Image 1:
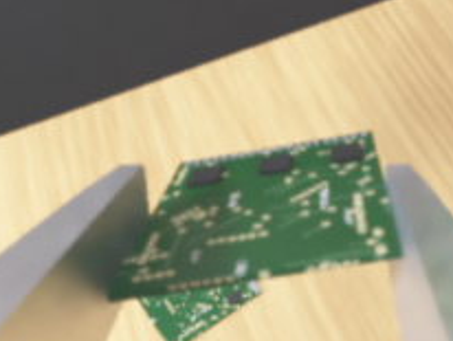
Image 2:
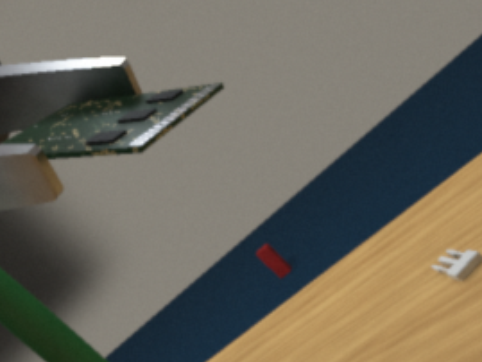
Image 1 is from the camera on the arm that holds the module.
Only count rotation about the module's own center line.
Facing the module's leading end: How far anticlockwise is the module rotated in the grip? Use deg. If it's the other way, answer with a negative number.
-10
